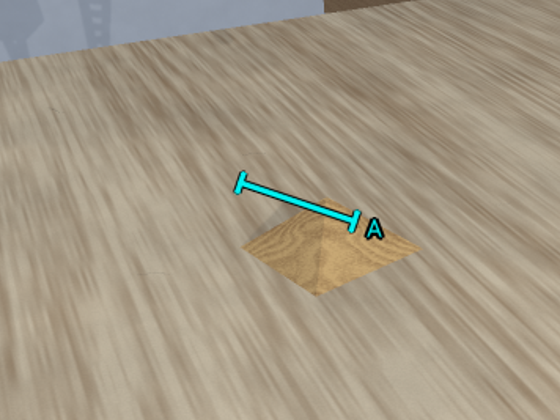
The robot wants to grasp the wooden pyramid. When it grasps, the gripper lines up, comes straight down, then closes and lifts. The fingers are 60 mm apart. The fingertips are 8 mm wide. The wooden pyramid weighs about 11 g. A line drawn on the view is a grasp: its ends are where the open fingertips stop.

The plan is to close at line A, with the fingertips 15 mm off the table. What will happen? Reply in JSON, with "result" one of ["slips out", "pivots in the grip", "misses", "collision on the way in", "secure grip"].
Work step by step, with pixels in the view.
Open fingertips: (240, 182) and (354, 221)
Way in: clear.
The fingers overlap it by 6 mm from their tips.
They meet a corner or a slope.
That's too steep for friction to hold.
Answer: {"result": "slips out"}
